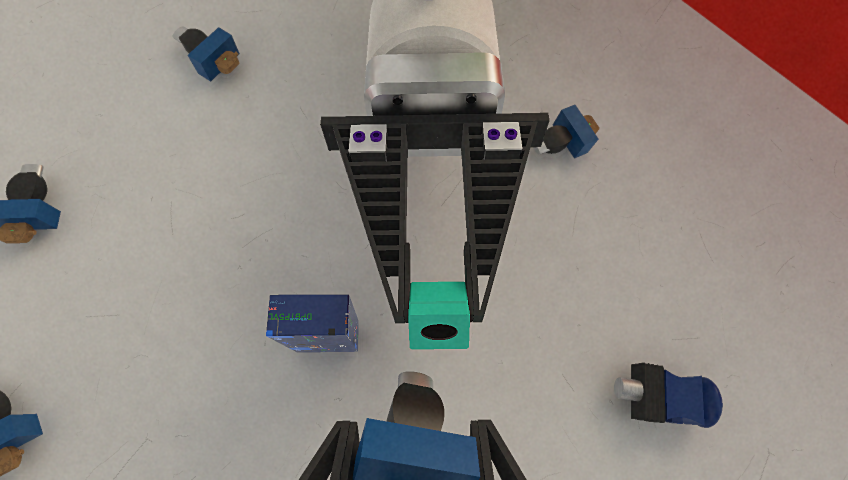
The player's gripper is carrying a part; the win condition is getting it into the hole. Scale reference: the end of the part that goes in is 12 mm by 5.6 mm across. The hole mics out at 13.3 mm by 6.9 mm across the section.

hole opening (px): [439, 332]
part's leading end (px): [415, 378]
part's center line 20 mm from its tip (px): [414, 428]
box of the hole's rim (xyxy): [422, 325, 456, 339]
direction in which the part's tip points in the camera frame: [0.00, -0.47, 0.88]
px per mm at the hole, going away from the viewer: 2.1
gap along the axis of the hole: 24.7 mm
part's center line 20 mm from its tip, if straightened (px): [414, 428]
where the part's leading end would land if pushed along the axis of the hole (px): [417, 330]
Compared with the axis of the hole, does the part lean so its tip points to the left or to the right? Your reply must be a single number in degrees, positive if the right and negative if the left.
0.0
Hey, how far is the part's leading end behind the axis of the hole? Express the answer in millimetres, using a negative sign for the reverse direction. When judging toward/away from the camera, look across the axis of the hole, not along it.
-1.1
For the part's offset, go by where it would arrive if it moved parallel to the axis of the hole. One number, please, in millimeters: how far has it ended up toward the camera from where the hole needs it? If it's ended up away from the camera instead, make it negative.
+1.1 mm
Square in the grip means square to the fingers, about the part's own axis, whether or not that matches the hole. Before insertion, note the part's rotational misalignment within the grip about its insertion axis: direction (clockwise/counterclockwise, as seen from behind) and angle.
Clockwise, 15.4°
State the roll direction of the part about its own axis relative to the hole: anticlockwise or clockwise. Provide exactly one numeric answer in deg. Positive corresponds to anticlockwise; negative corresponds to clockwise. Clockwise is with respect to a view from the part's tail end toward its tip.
-15.4
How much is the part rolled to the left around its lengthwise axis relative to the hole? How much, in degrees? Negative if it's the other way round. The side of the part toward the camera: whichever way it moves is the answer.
-15.4
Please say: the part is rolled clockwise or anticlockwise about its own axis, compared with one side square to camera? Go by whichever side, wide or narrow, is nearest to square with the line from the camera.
clockwise
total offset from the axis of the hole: 8.5 mm
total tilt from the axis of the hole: 0.0 degrees
